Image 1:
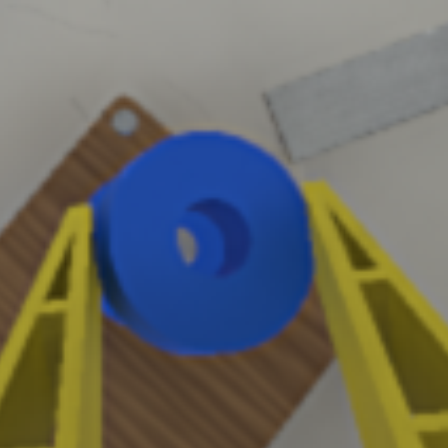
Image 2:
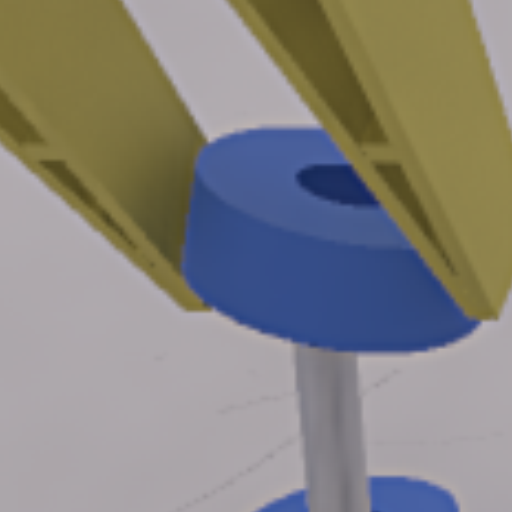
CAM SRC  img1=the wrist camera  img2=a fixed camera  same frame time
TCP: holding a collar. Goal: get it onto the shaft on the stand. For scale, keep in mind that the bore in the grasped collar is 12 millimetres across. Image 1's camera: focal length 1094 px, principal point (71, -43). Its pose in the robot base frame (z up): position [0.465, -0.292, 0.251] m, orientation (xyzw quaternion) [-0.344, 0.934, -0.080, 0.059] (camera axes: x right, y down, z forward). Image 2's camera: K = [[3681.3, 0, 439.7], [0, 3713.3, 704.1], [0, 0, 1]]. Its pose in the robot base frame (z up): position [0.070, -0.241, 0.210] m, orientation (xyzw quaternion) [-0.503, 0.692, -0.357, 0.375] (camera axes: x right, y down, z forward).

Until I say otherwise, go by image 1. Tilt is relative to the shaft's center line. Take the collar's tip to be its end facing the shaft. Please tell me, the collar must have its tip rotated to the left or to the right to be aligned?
To the right.

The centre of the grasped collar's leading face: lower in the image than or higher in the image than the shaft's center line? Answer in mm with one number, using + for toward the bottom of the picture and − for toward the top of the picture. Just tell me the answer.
-0.2

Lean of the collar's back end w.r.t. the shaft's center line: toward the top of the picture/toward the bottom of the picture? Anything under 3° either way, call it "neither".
Up

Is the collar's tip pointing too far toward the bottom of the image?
Yes

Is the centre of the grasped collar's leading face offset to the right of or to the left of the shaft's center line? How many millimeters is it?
Right, 1.9 mm

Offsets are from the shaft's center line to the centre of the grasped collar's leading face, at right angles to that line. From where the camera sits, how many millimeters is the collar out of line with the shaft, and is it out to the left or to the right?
1.9 mm, to the right
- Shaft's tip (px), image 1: (176, 248)
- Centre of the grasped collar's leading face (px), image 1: (190, 247)
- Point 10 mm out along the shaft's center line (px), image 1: (182, 248)
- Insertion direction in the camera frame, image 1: [0.00, 0.26, 0.97]
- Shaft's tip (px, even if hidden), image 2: (322, 323)
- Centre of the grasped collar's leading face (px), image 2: (333, 289)
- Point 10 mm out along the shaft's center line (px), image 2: (314, 238)
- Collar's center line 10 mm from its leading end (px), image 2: (347, 205)
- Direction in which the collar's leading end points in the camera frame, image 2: [-0.16, 0.86, 0.47]
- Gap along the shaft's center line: 4.3 mm
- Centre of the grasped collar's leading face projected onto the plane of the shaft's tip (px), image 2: (336, 325)
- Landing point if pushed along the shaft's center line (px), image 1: (187, 247)
